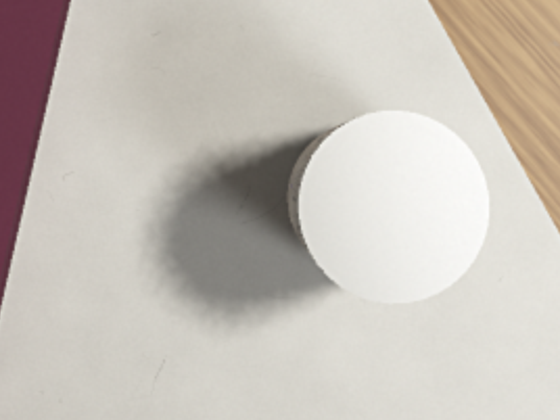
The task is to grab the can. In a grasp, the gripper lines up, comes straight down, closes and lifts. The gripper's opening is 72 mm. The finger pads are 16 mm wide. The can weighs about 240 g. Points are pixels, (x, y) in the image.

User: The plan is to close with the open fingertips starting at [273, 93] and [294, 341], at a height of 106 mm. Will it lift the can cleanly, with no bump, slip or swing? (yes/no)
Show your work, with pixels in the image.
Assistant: Way in: clear.
The fingers overlap it by 28 mm from their tips.
They meet a corner or a slope.
That's too steep for friction to hold.
Answer: no
